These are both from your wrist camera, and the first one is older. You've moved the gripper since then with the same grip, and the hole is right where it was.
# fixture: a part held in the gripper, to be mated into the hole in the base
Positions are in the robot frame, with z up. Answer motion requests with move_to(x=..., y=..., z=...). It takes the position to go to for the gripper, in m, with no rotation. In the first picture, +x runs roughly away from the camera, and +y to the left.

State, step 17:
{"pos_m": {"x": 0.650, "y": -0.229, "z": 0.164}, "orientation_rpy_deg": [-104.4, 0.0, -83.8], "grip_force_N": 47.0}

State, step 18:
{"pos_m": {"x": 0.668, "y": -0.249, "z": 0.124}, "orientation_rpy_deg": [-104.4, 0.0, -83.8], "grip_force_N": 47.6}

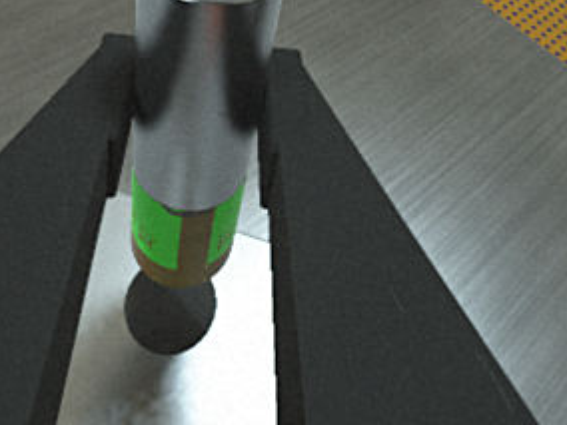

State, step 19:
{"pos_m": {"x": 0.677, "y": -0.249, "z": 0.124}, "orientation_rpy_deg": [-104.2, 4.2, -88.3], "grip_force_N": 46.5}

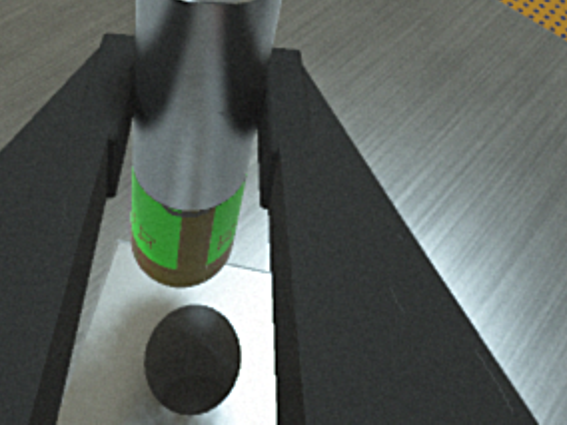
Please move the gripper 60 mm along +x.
move_to(x=0.737, y=-0.249, z=0.124)
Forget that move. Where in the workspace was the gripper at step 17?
{"x": 0.650, "y": -0.229, "z": 0.164}
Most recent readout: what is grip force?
46.5 N
